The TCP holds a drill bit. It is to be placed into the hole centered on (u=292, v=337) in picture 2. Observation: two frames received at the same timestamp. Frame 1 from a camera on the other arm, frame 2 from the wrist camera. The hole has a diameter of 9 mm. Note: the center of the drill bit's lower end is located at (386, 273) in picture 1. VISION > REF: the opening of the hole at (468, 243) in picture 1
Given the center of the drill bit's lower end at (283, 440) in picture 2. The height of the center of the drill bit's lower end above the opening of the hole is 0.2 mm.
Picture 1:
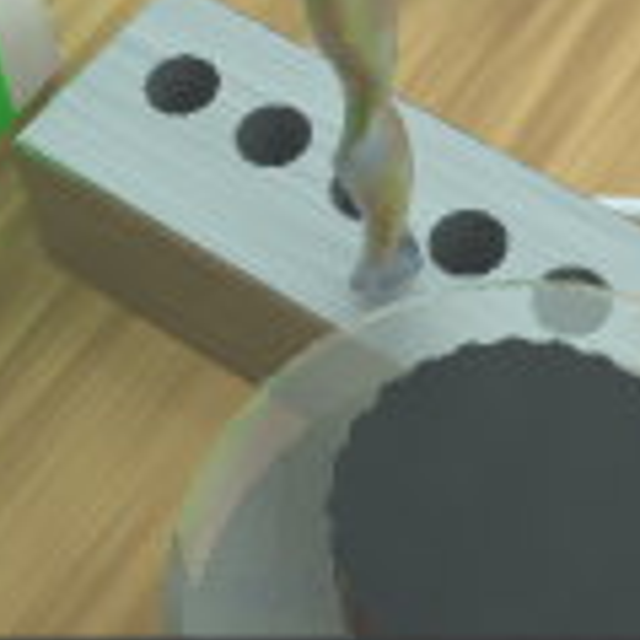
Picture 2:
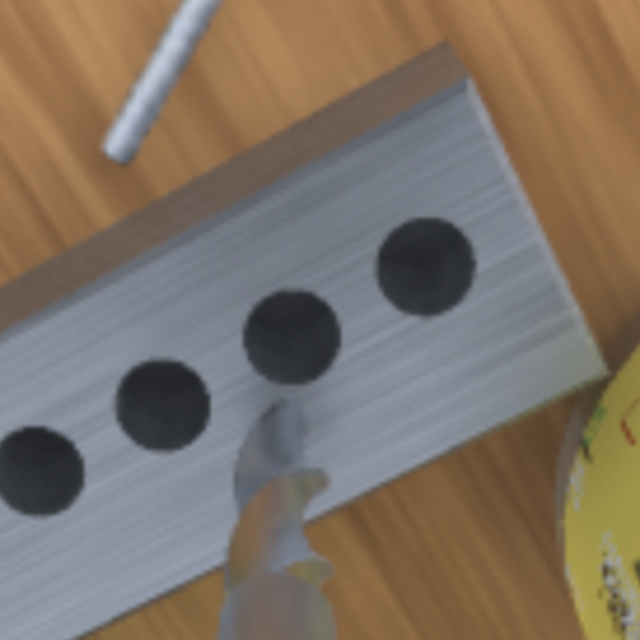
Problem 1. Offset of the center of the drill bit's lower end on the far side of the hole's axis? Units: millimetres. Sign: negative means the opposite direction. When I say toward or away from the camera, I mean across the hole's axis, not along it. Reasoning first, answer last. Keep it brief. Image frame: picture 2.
Picture 2: leading end at (283, 440), hole at (292, 337)
Picture 1: leading end at (386, 273), hole at (468, 243)
Let g be the gap along the axis, d the offset away from picture 2's camera, and s the offset to the right in picture 2
s ≈ -1.0 mm
In picture 2 it looks 9.3 mm out along the axis: 0.26 g + 0.97 d + 0.01 s = 9.3
In picture 1 it looks -2.5 mm out along the axis: 0.56 g - 0.36 d - 0.75 s = -2.5
Solving: g = 0.3 mm, d = 9.5 mm
=> 9.5
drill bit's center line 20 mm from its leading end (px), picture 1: (371, 163)
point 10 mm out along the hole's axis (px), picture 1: (464, 191)
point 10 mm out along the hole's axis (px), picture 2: (293, 368)
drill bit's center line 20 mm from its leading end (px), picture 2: (281, 513)
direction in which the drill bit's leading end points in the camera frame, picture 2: [0.02, -0.47, 0.88]
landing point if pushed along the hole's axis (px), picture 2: (283, 439)
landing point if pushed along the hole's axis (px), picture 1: (386, 274)
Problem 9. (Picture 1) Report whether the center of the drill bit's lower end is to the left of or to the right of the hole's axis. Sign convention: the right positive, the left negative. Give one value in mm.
-9.2
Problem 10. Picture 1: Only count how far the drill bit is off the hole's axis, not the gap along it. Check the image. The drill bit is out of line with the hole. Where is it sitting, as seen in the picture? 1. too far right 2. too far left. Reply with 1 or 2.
2
